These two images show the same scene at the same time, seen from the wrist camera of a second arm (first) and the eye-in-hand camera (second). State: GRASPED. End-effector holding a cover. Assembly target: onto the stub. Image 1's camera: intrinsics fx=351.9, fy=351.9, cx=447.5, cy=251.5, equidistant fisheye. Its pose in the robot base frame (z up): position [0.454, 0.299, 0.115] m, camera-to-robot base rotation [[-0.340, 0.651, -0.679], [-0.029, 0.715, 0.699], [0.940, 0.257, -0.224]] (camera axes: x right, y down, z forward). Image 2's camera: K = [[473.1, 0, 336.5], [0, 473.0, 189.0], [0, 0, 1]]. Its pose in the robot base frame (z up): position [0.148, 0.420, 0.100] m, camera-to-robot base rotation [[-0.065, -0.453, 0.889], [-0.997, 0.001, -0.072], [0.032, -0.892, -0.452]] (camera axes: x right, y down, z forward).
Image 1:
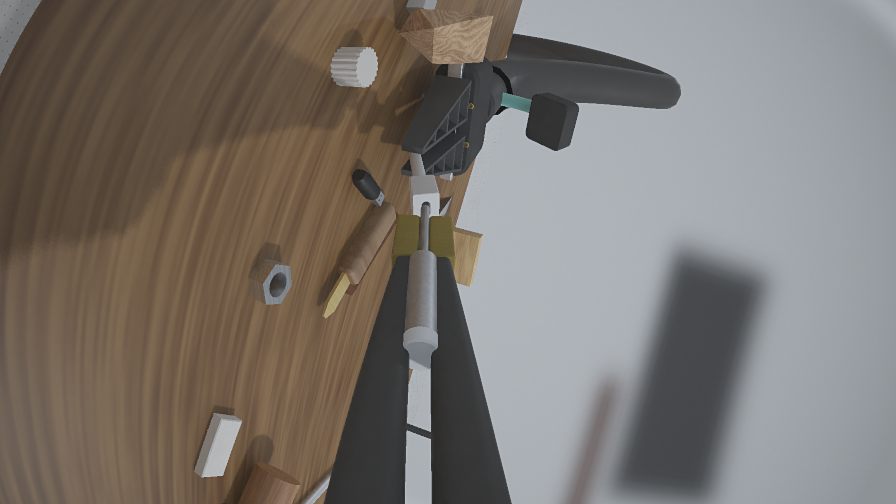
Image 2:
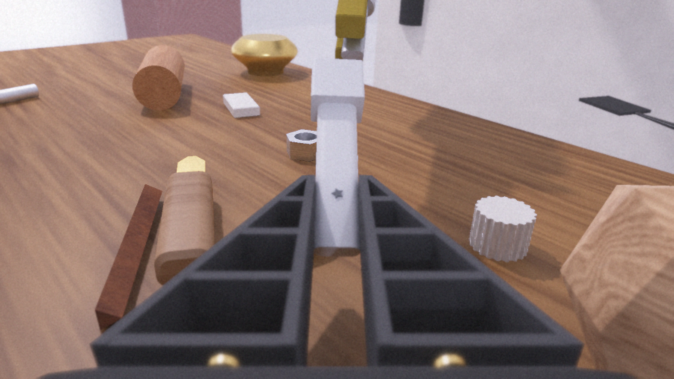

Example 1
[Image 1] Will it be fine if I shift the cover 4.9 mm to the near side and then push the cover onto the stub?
Not yet. Swing the cover's tail end 8 degrees right and 5 degrees to the far side, pivoting on its leading end. Twist it 3 degrees counterclockwise, as seen from its tail end. Then make that move, and push it straight on.
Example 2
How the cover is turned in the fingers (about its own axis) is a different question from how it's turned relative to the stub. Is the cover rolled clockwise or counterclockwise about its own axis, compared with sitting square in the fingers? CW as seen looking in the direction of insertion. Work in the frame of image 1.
Clockwise
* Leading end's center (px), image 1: [426, 208]
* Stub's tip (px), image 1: [425, 213]
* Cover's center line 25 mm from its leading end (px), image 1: [420, 183]
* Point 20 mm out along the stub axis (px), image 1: [425, 193]
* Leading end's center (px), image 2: [336, 72]
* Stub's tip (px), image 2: [352, 55]
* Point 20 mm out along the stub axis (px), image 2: [348, 86]
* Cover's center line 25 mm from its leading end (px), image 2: [336, 123]
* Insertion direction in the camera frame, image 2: [0.09, -0.74, 0.66]
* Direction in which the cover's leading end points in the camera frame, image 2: [0.00, -0.83, 0.55]
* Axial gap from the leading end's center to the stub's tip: 12.7 mm
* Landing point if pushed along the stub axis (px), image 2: [339, 53]
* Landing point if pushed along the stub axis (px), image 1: [425, 222]
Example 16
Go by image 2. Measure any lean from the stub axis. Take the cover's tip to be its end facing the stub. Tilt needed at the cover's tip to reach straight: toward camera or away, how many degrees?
Away, 8°
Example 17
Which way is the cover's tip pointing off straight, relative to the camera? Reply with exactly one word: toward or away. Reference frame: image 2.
toward
